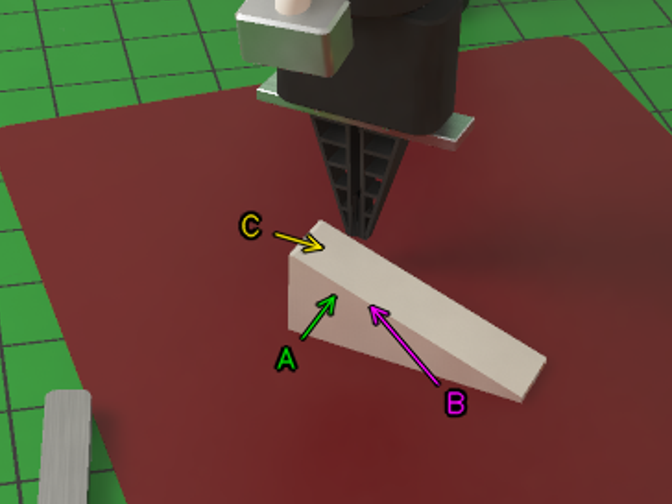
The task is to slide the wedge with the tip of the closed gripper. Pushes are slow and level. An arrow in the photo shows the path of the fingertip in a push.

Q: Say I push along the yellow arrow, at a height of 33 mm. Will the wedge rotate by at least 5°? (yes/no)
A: no
